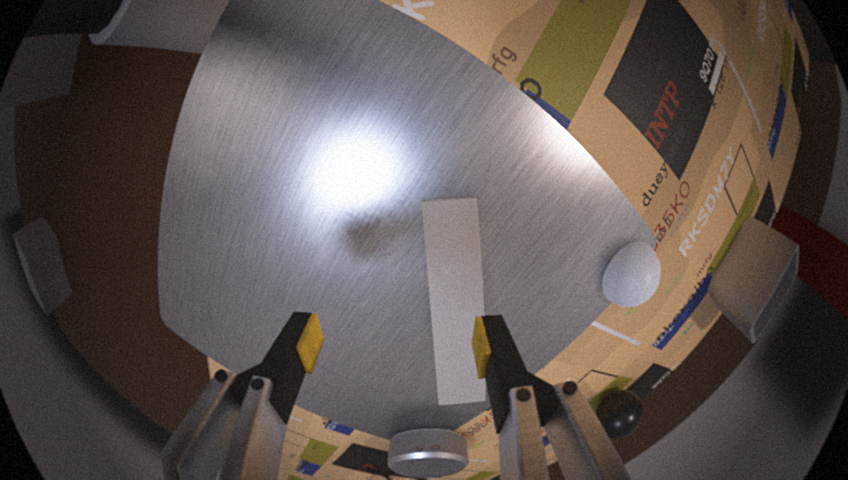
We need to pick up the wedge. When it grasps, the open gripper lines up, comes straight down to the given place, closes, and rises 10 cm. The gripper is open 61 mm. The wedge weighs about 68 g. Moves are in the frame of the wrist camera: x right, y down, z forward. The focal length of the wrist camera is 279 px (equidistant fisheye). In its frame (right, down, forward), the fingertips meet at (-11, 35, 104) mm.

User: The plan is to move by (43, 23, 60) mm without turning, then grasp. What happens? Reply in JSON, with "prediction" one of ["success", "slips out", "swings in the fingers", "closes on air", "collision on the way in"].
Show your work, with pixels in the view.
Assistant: Open fingertips: (425, 335) and (521, 331)
Their height above the table: 13 mm
Way in: clear.
The fingers overlap it by 26 mm from their tips.
Width at the pads: 30 mm
Once gripped, the pads press on it about 10° from head-on.
Weight: about 68 g
Center of mass: (456, 324), 11 mm horizontally from the middle of where it's gripped
The pads can hold that.
Answer: {"prediction": "success"}
